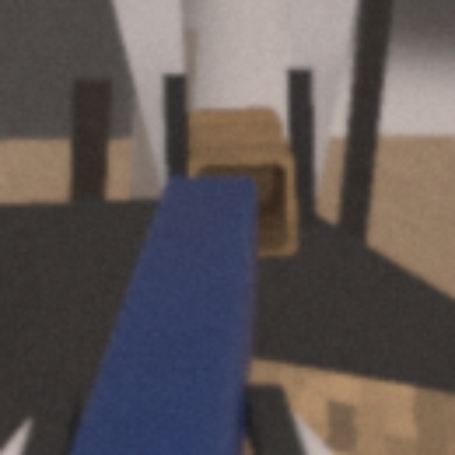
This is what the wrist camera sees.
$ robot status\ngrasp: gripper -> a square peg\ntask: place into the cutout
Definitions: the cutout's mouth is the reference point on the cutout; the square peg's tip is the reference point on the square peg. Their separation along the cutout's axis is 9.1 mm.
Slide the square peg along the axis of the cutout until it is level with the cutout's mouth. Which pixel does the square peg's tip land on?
[211, 207]

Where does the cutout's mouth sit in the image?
[242, 207]

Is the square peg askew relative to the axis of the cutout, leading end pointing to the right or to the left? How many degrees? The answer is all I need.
Right, 5°

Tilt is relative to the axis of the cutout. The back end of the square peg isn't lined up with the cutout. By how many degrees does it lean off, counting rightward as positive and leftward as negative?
-5°

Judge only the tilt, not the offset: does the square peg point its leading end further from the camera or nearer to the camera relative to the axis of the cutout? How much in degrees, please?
Nearer, 6°

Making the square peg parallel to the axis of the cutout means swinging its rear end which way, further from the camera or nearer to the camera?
Nearer

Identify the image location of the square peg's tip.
[211, 218]

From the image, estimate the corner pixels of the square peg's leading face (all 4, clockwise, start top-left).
[167, 178], [253, 178], [255, 257], [171, 256]

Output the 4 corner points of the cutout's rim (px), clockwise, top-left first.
[196, 165], [286, 162], [288, 249], [199, 251]

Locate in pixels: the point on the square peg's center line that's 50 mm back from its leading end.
[189, 336]
